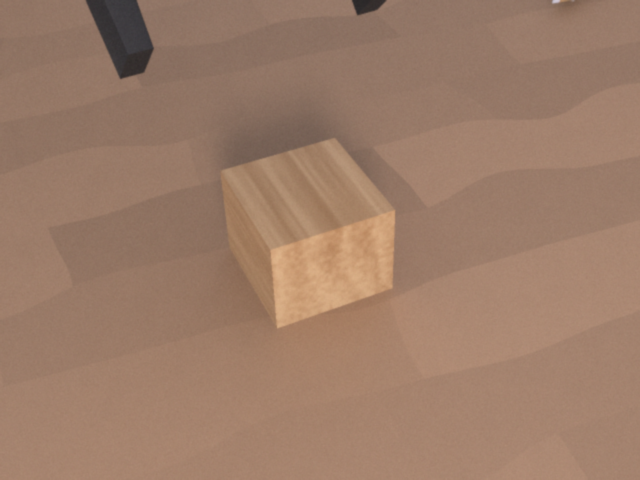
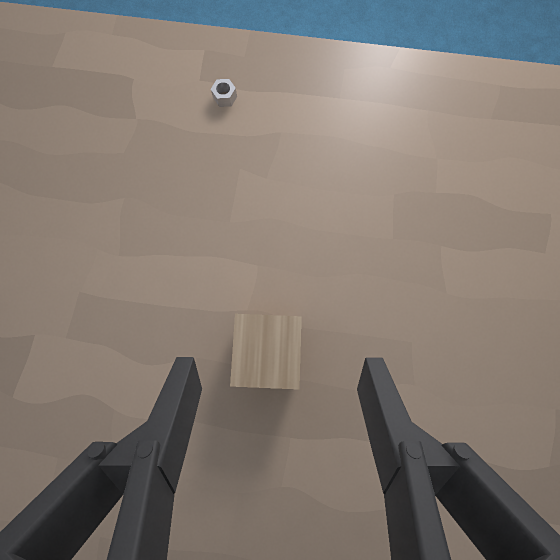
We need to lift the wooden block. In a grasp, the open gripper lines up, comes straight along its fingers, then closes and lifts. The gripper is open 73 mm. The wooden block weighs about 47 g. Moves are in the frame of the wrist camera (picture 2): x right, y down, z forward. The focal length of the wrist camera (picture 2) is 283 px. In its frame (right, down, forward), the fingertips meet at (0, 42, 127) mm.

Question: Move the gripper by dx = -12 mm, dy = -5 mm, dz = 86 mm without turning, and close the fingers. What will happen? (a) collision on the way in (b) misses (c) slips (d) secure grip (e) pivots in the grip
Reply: d
